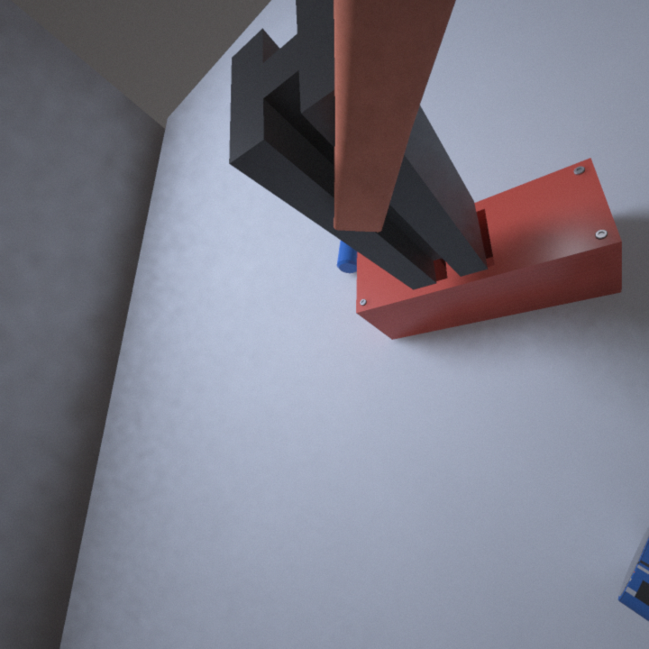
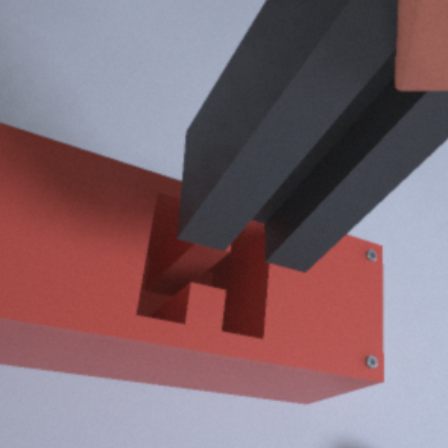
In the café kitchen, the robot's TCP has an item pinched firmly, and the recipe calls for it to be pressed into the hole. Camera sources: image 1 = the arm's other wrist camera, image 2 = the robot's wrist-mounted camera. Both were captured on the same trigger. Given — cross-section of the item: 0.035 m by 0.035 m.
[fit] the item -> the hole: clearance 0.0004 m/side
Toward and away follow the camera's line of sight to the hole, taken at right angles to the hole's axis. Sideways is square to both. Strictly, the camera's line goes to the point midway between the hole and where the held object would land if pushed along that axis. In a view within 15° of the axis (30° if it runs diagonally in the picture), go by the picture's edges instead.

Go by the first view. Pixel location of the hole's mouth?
[454, 247]
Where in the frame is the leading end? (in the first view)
[442, 246]
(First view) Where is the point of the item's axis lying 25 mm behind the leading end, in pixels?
[423, 225]
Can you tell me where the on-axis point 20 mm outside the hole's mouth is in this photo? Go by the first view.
[440, 226]
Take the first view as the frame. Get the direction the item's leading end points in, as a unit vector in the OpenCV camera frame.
[0.59, 0.20, 0.78]
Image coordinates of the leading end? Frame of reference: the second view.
[245, 202]
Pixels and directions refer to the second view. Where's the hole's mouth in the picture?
[211, 266]
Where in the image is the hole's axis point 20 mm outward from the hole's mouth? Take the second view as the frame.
[242, 241]
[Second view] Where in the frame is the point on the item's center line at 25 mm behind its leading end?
[292, 144]
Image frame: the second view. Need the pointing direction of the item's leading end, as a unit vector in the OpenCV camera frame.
[-0.58, 0.51, 0.64]
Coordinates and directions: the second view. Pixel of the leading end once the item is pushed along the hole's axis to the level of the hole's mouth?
[216, 228]
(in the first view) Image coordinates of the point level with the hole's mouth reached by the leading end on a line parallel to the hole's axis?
[456, 266]
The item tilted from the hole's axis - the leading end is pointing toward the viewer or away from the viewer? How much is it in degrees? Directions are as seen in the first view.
10° away
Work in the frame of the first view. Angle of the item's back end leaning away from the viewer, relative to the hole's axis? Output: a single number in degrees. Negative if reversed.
-10
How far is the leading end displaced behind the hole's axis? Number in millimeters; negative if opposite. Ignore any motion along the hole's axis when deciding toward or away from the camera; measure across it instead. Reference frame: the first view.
-11.3
